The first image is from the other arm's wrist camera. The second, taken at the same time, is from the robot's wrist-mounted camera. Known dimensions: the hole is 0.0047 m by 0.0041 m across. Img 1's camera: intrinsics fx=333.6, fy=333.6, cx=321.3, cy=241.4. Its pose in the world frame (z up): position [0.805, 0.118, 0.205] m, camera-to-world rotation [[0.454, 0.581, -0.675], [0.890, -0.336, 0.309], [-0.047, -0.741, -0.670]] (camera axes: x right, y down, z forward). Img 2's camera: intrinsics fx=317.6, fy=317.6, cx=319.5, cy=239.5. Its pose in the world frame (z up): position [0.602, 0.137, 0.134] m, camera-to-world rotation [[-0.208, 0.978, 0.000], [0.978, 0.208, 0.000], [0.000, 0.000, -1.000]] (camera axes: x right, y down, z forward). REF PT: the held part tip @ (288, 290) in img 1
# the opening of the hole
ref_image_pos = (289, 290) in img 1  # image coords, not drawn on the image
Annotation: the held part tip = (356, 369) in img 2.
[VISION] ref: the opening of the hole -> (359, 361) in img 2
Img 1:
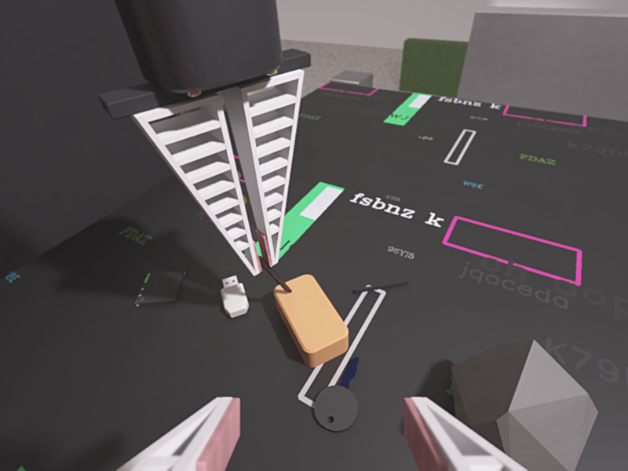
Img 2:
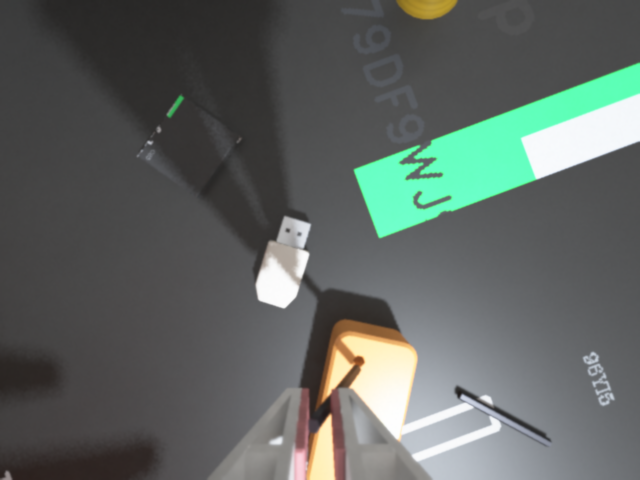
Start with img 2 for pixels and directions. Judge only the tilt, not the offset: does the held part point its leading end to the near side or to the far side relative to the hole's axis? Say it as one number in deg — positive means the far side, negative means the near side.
10.3
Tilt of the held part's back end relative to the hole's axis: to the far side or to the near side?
Near side
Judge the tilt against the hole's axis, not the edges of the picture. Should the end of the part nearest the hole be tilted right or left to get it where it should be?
left
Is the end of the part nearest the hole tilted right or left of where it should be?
right
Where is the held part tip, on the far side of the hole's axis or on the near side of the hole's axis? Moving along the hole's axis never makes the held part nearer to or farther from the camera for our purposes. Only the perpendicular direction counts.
Far side
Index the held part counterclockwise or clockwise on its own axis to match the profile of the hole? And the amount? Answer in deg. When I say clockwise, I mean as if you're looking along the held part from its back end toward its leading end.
Clockwise, 12.0°
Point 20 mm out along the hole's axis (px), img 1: (285, 272)
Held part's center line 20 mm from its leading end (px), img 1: (276, 277)
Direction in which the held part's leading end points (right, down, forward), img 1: [0.36, 0.57, 0.74]
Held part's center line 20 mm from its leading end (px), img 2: (341, 388)
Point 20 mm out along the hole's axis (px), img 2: (366, 384)
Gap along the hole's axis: 2.9 mm
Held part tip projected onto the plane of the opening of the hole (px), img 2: (355, 366)
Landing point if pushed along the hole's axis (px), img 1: (289, 293)
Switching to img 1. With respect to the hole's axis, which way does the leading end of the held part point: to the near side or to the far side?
Far side
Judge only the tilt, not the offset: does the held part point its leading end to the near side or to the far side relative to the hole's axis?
Far side
